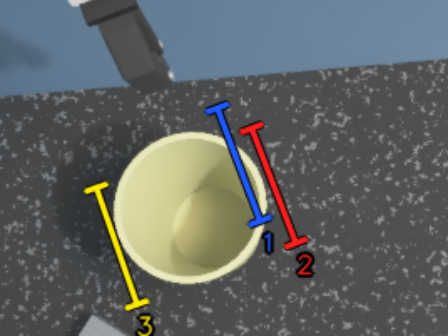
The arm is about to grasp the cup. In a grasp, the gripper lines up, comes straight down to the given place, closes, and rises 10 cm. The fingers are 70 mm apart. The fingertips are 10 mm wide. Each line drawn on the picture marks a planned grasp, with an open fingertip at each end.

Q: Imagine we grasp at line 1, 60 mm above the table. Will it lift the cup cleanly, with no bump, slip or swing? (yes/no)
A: no
